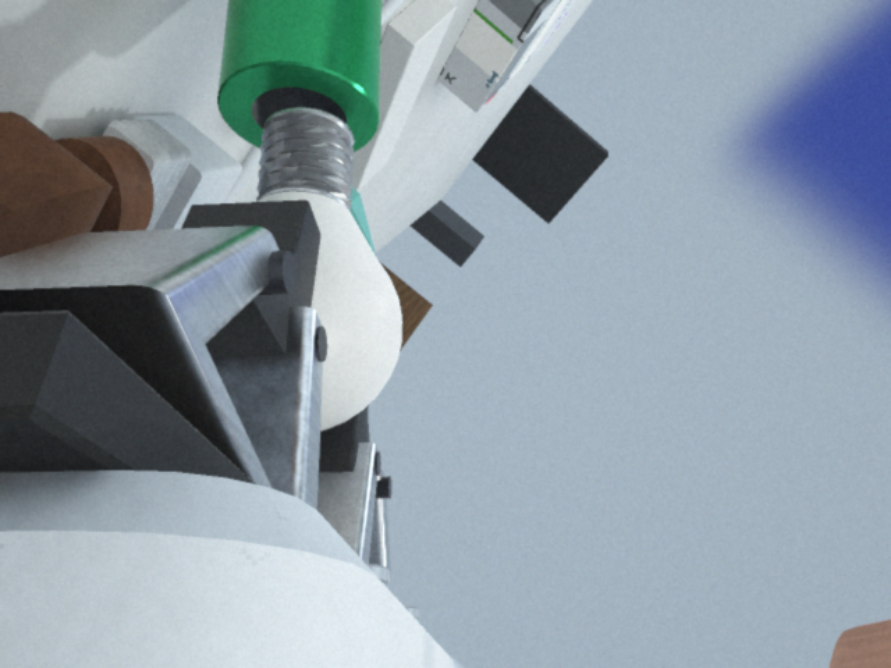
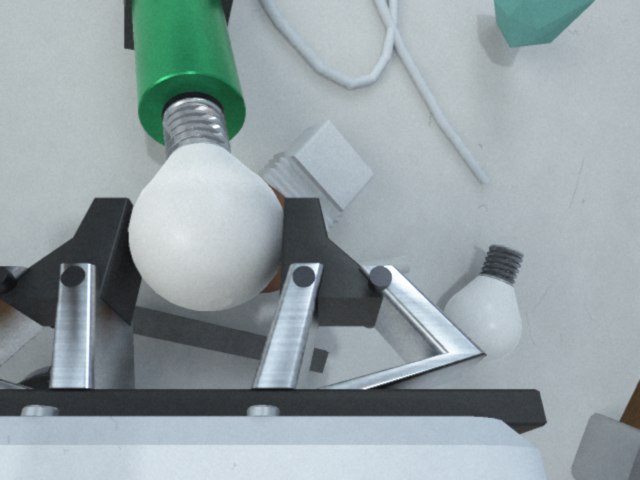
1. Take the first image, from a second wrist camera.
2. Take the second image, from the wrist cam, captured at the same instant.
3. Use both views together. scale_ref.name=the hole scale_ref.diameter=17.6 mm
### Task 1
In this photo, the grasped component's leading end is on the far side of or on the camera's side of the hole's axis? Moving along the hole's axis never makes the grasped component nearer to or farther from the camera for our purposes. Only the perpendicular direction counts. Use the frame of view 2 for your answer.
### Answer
Camera's side
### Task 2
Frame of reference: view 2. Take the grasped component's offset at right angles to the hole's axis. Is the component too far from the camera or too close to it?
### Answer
Too close to the camera, by 1.8 mm.
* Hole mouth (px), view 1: (300, 117)
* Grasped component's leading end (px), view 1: (308, 133)
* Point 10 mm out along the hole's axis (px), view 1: (297, 164)
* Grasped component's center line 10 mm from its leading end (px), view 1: (306, 180)
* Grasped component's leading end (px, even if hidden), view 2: (194, 120)
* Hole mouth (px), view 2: (194, 116)
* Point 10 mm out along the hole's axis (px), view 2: (198, 142)
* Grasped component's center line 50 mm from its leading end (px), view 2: (217, 279)
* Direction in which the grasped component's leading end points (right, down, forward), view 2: [-0.24, -0.84, 0.49]
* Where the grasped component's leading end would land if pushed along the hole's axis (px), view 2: (192, 111)
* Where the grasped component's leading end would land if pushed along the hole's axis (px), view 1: (309, 117)
